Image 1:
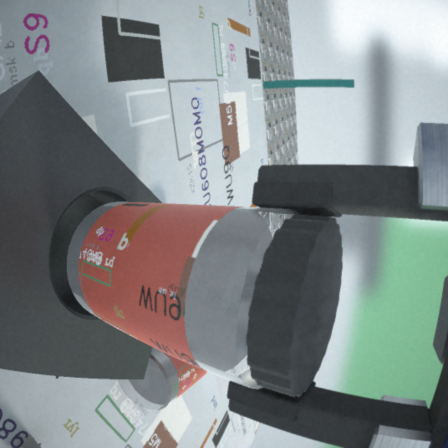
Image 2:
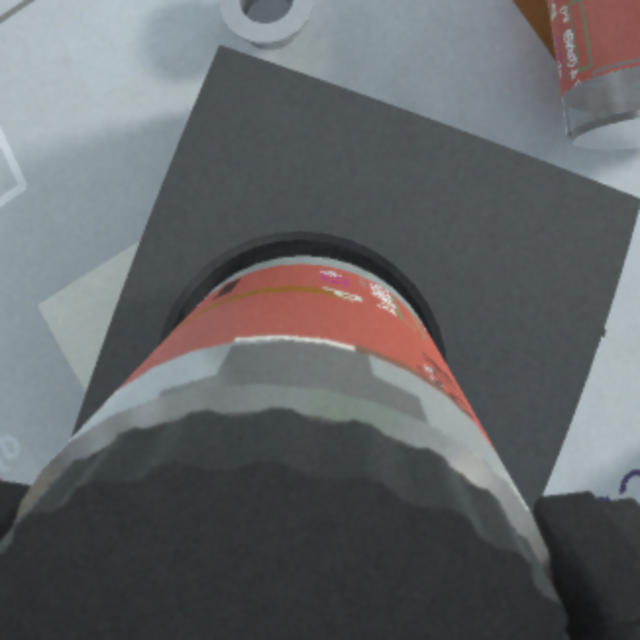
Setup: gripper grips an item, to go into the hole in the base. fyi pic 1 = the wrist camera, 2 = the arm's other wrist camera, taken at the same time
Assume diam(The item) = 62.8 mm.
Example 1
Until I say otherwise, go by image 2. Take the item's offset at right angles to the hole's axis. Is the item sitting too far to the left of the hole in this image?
No
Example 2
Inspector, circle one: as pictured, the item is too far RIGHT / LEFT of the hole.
Right
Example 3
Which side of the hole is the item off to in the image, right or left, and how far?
Right, 1.6 mm
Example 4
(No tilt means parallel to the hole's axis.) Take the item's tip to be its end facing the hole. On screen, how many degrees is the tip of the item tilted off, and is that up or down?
9.5°, up
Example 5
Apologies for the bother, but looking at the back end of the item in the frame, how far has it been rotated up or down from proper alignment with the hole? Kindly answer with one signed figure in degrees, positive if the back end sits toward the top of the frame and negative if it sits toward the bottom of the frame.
-9.5°
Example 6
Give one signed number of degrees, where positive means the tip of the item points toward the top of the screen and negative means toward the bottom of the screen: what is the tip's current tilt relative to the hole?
9.5
